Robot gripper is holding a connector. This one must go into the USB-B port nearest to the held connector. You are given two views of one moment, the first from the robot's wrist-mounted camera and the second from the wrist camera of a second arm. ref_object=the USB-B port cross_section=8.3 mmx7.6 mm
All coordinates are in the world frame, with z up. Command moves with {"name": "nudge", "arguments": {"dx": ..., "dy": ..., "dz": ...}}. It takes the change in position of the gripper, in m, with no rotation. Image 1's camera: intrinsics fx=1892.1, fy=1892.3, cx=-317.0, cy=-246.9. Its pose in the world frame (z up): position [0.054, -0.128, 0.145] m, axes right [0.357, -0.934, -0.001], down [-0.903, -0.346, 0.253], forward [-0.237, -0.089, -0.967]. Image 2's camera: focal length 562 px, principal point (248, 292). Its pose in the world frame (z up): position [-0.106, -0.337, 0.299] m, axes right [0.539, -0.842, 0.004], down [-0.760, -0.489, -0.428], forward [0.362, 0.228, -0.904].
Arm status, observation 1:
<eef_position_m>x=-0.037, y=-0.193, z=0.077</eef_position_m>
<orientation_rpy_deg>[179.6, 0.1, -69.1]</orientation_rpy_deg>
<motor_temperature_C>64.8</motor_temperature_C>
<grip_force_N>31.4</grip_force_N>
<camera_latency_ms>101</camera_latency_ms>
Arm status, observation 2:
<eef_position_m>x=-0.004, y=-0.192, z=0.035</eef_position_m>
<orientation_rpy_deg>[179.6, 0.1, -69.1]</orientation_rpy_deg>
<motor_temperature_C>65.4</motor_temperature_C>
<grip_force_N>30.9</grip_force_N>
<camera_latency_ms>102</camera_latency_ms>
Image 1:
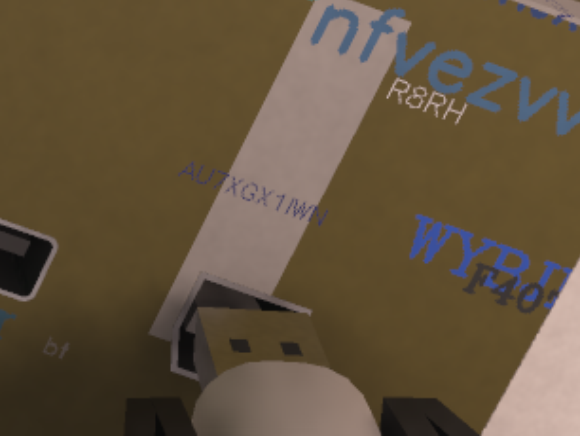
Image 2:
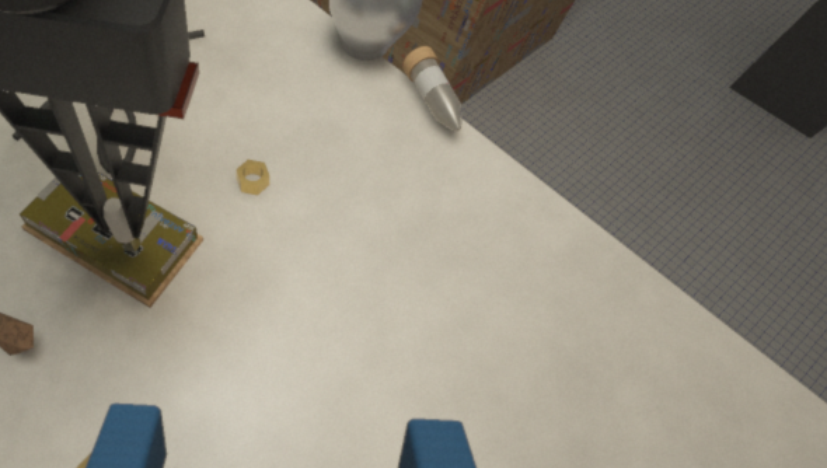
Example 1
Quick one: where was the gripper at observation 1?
x=-0.037, y=-0.193, z=0.077

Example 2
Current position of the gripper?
x=-0.004, y=-0.192, z=0.035

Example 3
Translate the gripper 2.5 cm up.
{"name": "nudge", "arguments": {"dx": 0.000, "dy": 0.000, "dz": 0.025}}

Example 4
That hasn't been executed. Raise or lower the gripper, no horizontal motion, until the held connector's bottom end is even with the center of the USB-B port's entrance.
{"name": "nudge", "arguments": {"dx": 0.000, "dy": 0.000, "dz": -0.003}}
